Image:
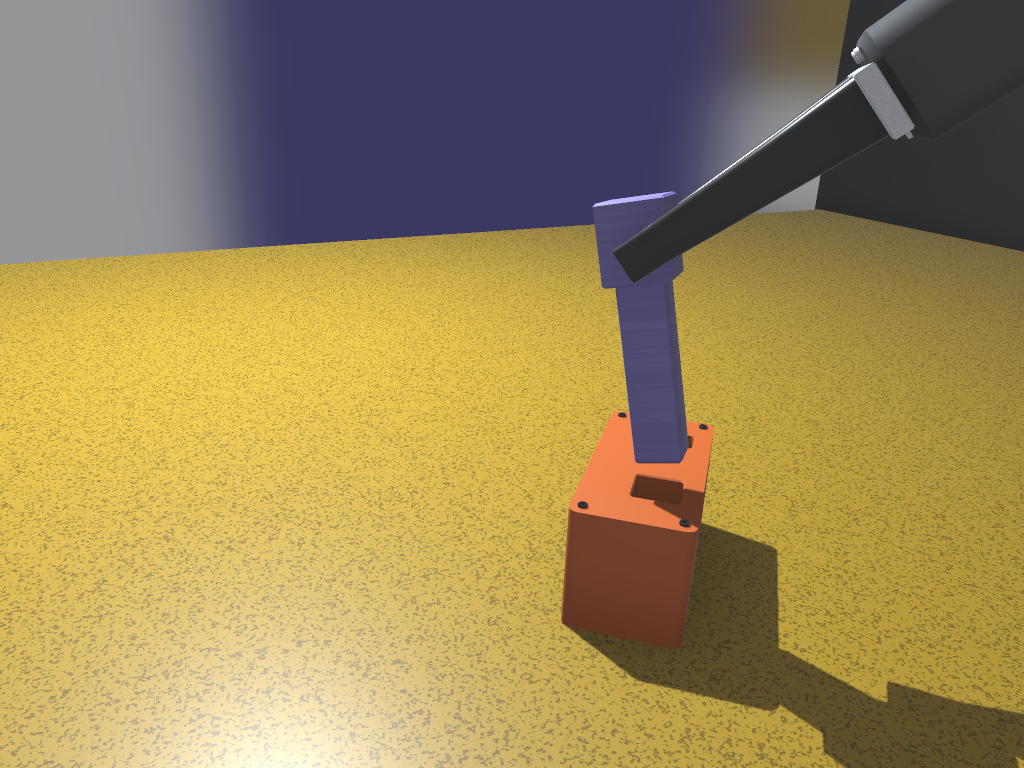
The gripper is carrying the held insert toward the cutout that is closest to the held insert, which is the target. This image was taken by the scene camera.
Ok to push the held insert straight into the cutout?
No. Tilt the held insert's tail end 12° to the right and 6° nearer to the camera, pivoting on its tip. Twist it 4° anticlockwise, as seen from its tail end. Then push it straight in.
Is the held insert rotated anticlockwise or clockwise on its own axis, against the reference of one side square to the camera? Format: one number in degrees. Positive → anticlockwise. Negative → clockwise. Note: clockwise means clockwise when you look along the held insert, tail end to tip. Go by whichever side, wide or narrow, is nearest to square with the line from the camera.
-13
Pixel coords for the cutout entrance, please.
x=657, y=488
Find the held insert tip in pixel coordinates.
x=662, y=456
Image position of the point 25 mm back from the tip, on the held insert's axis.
x=656, y=399
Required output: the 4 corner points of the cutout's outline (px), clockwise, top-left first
x=637, y=473, x=684, y=481, x=679, y=504, x=630, y=495
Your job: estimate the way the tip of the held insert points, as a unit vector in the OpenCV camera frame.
[0.14, 0.96, 0.23]
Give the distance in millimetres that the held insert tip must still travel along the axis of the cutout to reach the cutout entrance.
15.6 mm
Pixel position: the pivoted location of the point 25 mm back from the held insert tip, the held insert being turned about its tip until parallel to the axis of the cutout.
x=668, y=402
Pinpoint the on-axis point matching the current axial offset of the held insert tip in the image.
x=661, y=456
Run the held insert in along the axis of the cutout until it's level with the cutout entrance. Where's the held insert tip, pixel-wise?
x=658, y=488
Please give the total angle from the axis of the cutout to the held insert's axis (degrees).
13
